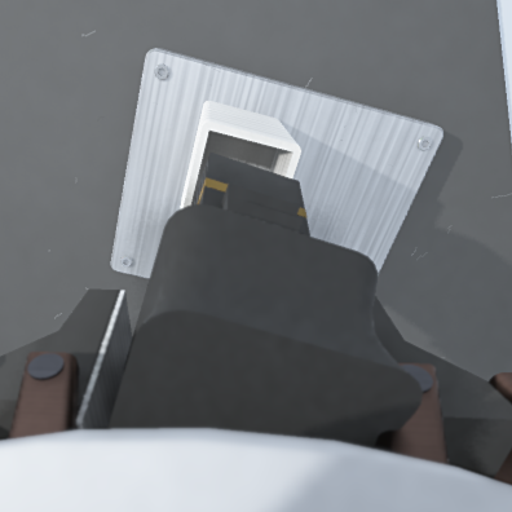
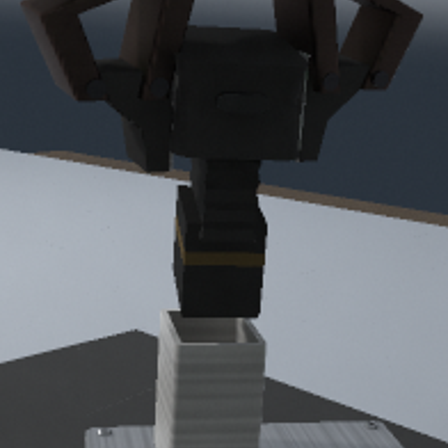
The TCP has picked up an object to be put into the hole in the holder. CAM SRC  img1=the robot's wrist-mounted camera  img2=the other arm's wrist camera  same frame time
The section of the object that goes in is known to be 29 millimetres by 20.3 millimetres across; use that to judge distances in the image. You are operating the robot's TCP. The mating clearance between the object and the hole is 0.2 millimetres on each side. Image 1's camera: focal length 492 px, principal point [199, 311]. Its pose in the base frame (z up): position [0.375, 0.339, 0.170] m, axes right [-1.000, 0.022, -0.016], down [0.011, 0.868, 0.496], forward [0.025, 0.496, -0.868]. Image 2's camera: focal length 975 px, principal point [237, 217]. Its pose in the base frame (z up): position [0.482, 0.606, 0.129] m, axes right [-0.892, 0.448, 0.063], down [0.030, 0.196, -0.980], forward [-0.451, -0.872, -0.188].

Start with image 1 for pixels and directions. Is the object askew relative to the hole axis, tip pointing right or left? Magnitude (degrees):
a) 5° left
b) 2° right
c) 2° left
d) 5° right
d
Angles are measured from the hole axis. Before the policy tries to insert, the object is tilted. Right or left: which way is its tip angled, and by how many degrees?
Right, 5 degrees
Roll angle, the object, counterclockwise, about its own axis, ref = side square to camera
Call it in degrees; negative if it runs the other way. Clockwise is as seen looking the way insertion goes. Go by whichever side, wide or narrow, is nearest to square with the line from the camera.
-17
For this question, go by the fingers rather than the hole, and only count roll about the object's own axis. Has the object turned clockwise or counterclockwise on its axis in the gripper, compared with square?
clockwise
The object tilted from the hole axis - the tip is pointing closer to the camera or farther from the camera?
closer
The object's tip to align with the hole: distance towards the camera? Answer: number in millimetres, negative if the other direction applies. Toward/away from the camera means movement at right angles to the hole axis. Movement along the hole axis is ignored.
+1.9
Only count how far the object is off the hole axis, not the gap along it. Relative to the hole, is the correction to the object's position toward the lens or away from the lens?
Toward the lens
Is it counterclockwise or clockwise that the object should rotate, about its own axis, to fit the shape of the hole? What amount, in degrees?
3° counterclockwise
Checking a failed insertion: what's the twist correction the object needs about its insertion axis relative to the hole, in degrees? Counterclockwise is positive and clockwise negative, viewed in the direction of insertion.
3°
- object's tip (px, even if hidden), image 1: [233, 220]
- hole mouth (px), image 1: [234, 200]
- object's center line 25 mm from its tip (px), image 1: [230, 281]
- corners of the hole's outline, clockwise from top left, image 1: [209, 129], [293, 152], [257, 262], [181, 244]
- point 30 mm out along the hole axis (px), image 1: [241, 246]
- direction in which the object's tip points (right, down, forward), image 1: [0.07, -0.62, 0.78]
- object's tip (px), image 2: [214, 295]
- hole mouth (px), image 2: [211, 325]
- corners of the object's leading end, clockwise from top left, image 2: [174, 274], [242, 275], [257, 318], [182, 317]
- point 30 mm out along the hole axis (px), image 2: [217, 218]
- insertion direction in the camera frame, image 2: [-0.06, 0.98, 0.19]
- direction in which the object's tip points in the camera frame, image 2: [-0.07, 0.94, 0.34]
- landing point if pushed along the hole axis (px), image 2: [212, 328]
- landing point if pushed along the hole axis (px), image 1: [231, 208]
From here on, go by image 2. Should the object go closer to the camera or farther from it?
Farther
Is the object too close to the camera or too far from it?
Too close
